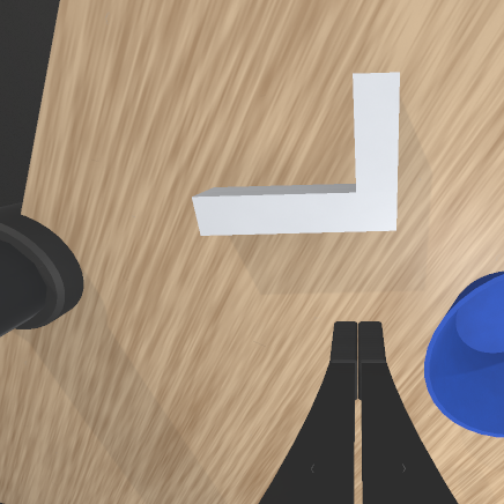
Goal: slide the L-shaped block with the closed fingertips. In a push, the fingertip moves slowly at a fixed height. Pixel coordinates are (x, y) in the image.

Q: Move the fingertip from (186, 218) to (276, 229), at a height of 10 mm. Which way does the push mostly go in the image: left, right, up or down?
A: right

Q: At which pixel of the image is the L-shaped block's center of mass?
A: (324, 185)

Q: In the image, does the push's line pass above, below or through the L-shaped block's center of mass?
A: Below it

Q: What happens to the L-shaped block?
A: It slides, and turns counterclockwise by about 15° (seen from above).
